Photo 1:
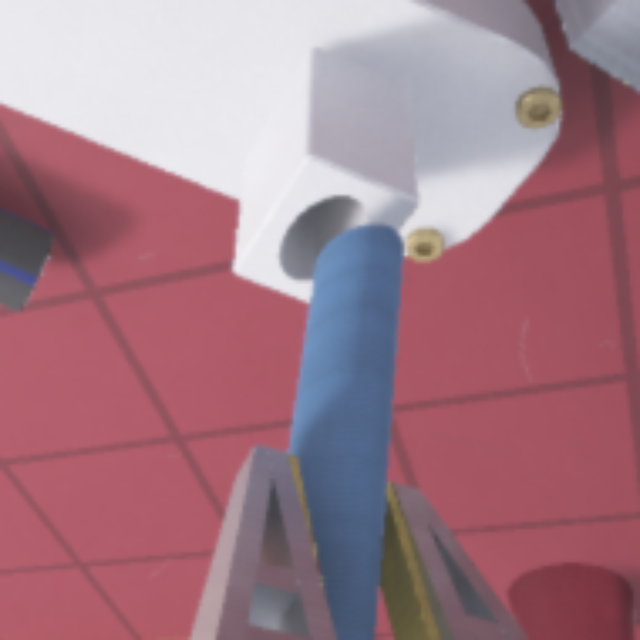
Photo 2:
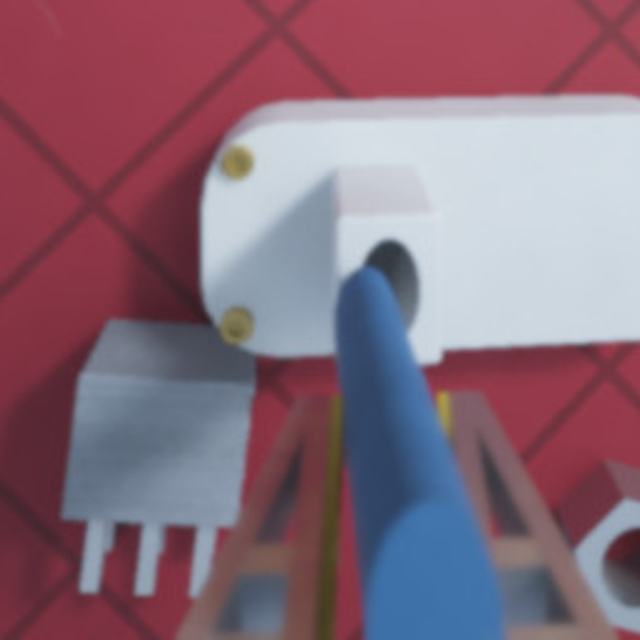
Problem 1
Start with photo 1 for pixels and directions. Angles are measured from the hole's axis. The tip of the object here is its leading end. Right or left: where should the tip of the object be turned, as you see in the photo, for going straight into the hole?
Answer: left

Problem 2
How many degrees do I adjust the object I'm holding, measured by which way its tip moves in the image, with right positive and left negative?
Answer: -5°

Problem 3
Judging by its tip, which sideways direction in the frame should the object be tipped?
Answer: Left

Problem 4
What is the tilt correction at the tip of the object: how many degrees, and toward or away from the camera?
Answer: 8° away from the camera

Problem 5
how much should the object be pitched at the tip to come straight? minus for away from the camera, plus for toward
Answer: -8°

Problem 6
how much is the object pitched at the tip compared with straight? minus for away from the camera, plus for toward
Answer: +8°

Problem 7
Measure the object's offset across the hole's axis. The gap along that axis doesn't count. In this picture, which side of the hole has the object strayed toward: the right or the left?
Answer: It has strayed toward the right.
